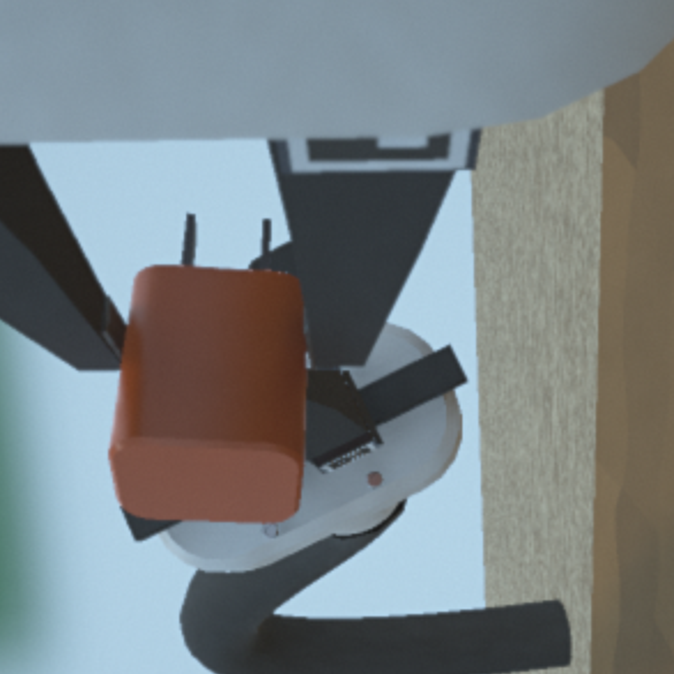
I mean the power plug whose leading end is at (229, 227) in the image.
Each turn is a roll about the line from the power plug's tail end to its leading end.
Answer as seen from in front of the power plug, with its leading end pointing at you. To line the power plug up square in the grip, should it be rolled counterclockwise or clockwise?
clockwise
